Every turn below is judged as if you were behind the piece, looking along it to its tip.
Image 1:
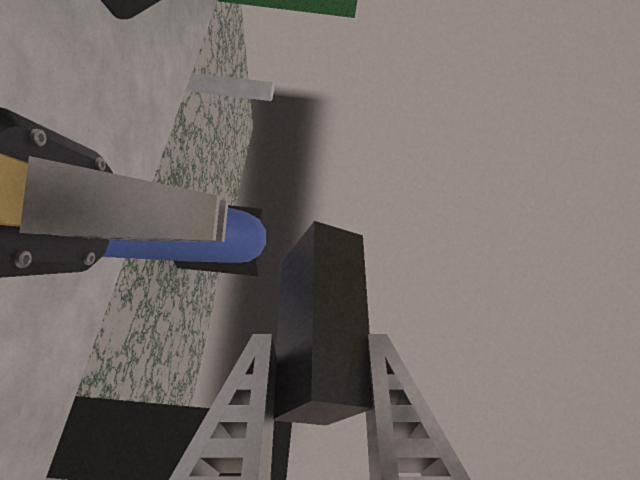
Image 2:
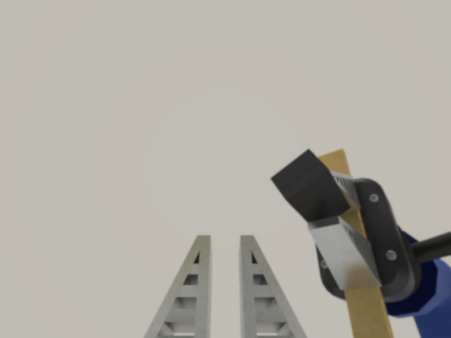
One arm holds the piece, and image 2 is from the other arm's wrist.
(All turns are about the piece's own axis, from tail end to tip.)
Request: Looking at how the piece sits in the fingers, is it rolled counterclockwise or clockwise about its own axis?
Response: clockwise
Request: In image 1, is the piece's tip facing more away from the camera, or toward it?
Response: away
